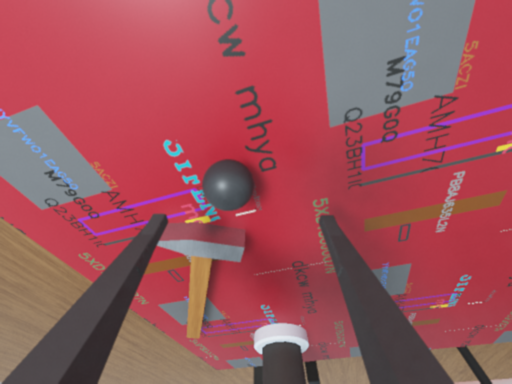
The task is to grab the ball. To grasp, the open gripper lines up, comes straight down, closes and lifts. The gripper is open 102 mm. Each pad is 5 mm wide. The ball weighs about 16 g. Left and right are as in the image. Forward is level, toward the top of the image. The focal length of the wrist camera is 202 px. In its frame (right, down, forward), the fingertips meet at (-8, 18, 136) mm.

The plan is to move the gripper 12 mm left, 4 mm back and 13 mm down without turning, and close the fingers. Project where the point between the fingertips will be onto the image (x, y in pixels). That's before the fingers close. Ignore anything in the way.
(228, 210)

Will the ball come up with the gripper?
No
